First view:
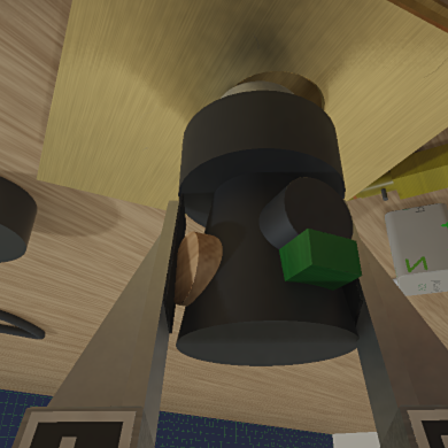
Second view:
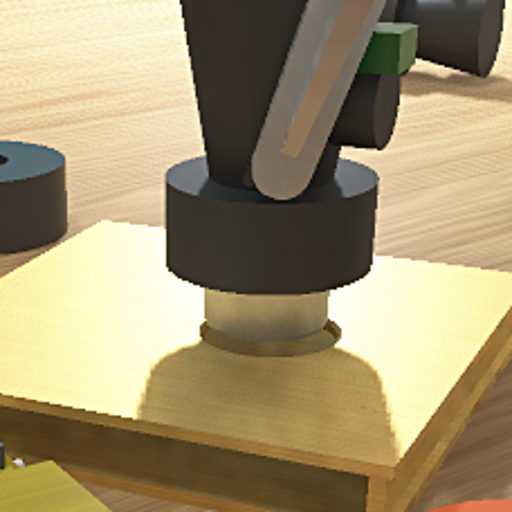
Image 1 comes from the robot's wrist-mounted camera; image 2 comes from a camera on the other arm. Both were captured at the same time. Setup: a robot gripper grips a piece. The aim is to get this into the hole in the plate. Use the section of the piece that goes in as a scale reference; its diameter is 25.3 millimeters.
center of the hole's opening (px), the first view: [273, 110]
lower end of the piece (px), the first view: [257, 112]
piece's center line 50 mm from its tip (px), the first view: [264, 277]
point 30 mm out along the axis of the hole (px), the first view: [279, 199]
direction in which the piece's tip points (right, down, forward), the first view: [0.00, -0.84, 0.54]
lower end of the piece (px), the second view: [265, 321]
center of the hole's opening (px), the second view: [270, 331]
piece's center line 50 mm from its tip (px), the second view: [275, 64]
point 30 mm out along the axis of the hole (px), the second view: [276, 181]
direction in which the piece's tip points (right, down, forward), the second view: [0.01, 0.87, 0.50]
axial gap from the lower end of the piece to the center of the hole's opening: 0.5 mm
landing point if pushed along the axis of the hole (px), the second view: [265, 323]
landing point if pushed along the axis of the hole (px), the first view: [257, 111]

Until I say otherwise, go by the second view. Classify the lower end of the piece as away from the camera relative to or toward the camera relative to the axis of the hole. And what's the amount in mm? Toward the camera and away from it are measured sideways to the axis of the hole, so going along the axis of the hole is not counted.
away, 4.4 mm

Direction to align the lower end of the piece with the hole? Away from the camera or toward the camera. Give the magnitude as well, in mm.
toward, 4.4 mm
